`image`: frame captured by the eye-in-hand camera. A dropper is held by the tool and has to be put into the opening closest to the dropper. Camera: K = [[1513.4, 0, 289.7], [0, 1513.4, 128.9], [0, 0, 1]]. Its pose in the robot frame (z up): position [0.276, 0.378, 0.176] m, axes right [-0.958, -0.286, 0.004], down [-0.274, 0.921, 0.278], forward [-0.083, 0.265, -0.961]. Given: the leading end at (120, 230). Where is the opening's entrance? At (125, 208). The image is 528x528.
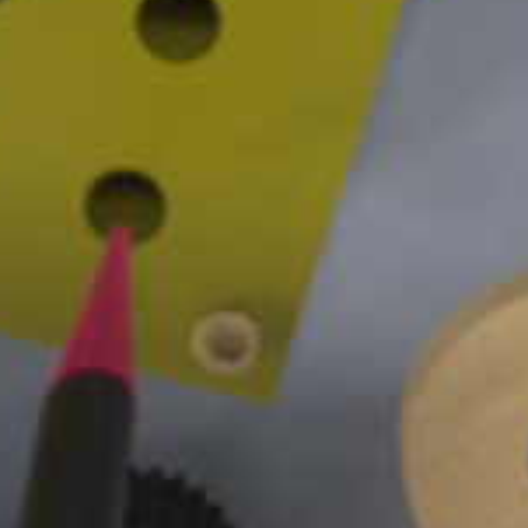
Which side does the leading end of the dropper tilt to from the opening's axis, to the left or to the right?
left
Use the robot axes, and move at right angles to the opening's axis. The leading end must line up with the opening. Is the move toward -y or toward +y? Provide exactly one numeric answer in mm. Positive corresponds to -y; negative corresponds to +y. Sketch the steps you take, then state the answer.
Move to the right ≈ -0.2 mm, along [-1.00, 0.02, 0.00]
Move further from the camera ≈ -0.1 mm, along [0.02, 1.00, 0.00]
y: -0.2 × 0.02 + -0.1 × 1.0 = -0.1 mm
Answer: 0.1
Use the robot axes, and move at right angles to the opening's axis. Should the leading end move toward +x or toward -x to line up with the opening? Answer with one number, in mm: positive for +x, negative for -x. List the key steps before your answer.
Move to the right ≈ -0.2 mm, along [-1.00, 0.02, 0.00]
Move further from the camera ≈ -0.1 mm, along [0.02, 1.00, 0.00]
x: -0.2 × -1.0 + -0.1 × 0.02 = 0.2 mm
Answer: 0.2
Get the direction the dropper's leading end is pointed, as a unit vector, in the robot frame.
[0.06, -0.18, -0.98]
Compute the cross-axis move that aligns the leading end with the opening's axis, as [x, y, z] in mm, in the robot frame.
[0.2, -0.1, 0.0]
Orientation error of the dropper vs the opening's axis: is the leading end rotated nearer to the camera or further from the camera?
nearer
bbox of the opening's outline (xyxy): [84, 168, 166, 247]
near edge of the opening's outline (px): (136, 170)
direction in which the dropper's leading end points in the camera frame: [-0.01, -0.45, 0.89]
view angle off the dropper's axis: 31°
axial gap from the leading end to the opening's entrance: 5.2 mm
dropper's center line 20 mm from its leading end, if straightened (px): (91, 327)
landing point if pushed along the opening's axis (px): (126, 210)
